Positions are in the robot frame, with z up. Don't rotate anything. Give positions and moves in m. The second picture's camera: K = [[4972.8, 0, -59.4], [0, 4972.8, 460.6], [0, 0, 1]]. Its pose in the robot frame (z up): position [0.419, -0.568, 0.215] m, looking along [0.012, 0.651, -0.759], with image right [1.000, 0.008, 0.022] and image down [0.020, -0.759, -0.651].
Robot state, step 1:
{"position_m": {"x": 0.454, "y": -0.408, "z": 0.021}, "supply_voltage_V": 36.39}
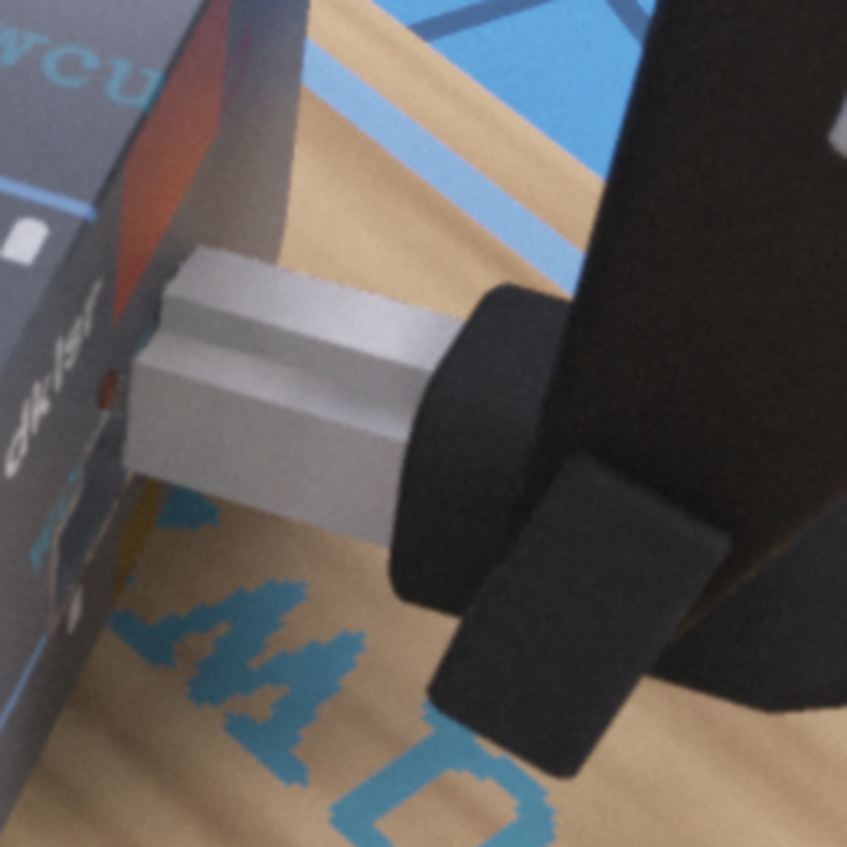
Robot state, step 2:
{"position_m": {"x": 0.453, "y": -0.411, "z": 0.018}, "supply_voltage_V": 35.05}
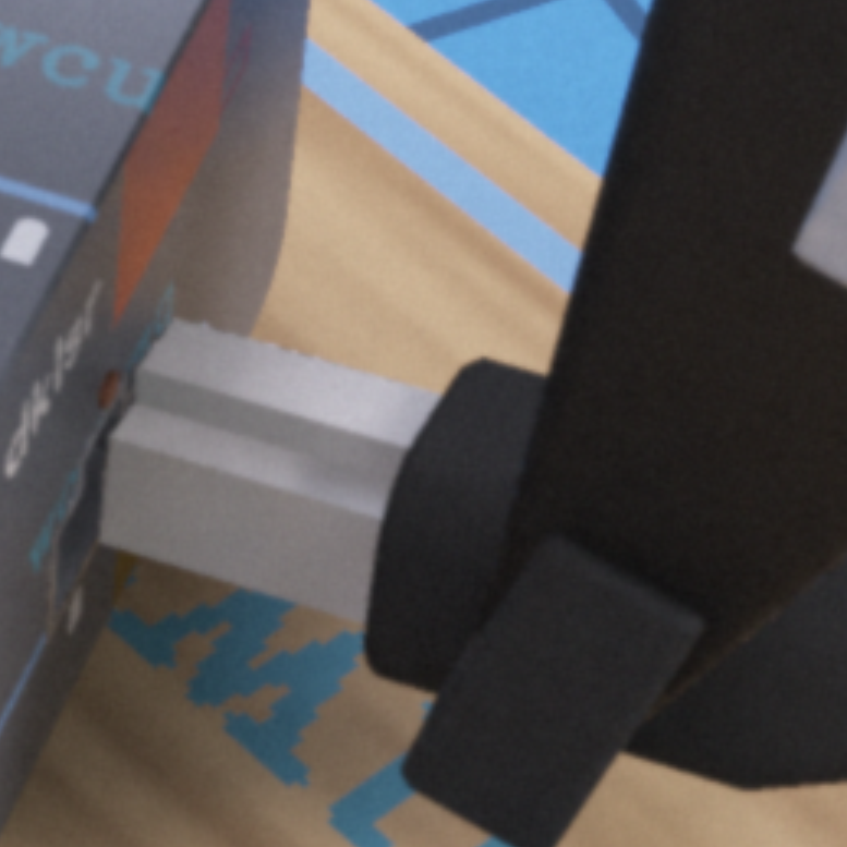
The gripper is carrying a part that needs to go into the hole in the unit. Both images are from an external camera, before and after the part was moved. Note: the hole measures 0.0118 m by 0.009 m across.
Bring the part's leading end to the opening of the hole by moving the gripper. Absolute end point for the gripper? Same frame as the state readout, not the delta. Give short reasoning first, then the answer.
Now at {"x": 0.453, "y": -0.411, "z": 0.018}
Move by {"x": -0.002, "y": -0.005, "z": 0.000}
x: 0.453 - 0.002 = 0.451
y: -0.411 - 0.005 = -0.416
z: 0.018 + 0.000 = 0.018
=> {"x": 0.451, "y": -0.416, "z": 0.018}
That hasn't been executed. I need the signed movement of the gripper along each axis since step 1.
{"x": -0.001, "y": -0.003, "z": -0.003}
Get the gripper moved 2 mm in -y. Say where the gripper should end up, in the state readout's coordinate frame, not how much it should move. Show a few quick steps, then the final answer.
Now at {"x": 0.453, "y": -0.411, "z": 0.018}
Move by {"x": 0.000, "y": -0.002, "z": 0.000}
x: 0.453 + 0.000 = 0.453
y: -0.411 - 0.002 = -0.413
z: 0.018 + 0.000 = 0.018
=> {"x": 0.453, "y": -0.413, "z": 0.018}
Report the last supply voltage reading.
35.05 V
